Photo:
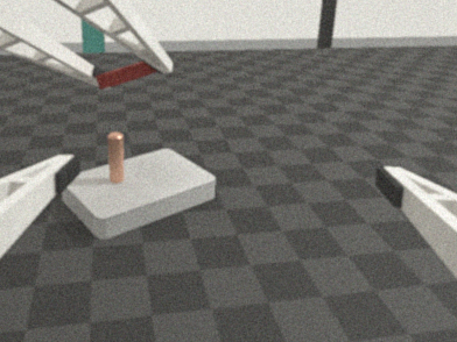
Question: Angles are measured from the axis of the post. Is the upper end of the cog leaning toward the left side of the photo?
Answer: Yes

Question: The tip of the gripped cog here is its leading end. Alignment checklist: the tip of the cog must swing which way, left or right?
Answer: left

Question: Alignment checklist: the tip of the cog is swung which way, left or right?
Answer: right

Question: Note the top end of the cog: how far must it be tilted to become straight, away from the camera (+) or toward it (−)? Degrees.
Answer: -14°

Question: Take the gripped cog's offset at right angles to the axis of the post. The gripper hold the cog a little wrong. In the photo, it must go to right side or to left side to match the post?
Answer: Left side

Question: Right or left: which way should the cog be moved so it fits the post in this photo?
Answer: left

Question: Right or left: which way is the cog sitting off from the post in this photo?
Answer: right

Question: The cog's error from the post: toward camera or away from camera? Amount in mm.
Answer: Toward camera, 7.5 mm.
